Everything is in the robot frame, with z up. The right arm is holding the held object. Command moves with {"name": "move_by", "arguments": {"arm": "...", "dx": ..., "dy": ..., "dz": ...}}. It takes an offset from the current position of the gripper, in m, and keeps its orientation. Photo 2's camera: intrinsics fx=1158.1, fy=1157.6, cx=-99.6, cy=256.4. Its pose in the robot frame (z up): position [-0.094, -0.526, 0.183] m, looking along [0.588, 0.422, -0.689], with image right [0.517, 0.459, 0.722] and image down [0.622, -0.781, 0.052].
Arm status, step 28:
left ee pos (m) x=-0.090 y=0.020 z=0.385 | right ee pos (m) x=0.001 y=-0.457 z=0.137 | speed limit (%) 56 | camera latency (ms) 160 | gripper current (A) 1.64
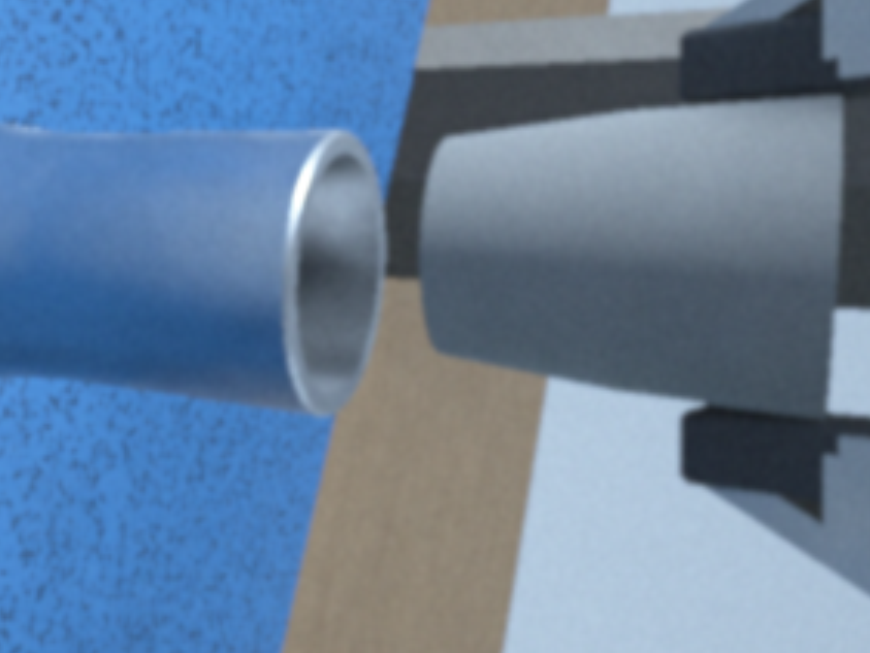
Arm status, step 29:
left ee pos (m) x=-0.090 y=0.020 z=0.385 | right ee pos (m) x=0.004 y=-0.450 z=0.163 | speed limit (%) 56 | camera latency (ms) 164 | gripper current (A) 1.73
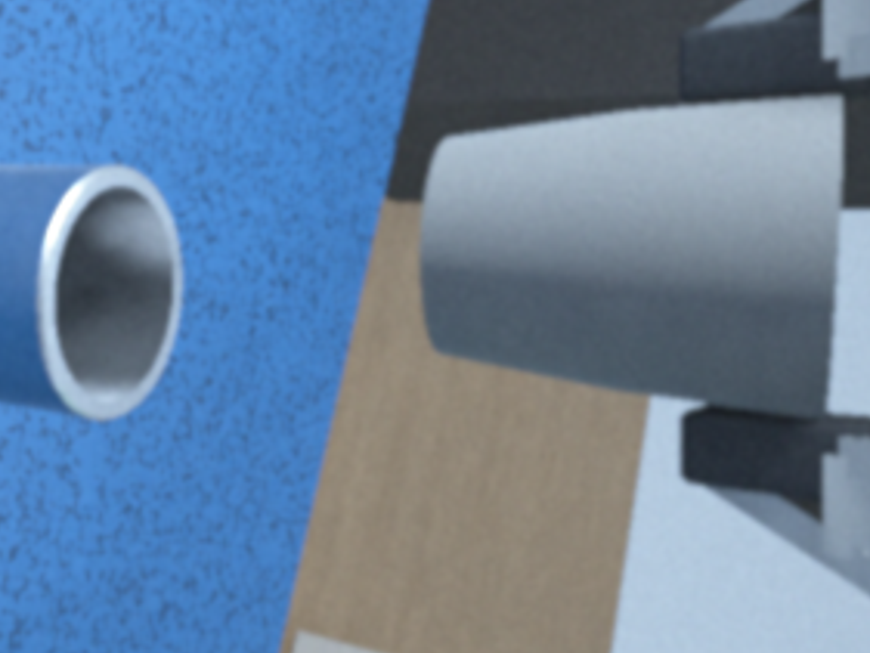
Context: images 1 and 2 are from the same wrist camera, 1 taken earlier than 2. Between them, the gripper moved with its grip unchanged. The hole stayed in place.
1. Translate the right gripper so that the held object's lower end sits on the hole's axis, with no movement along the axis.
{"name": "move_by", "arguments": {"arm": "right", "dx": 0.005, "dy": -0.006, "dz": 0.000}}

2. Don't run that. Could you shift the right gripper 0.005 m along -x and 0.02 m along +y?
{"name": "move_by", "arguments": {"arm": "right", "dx": -0.005, "dy": 0.020, "dz": 0.000}}
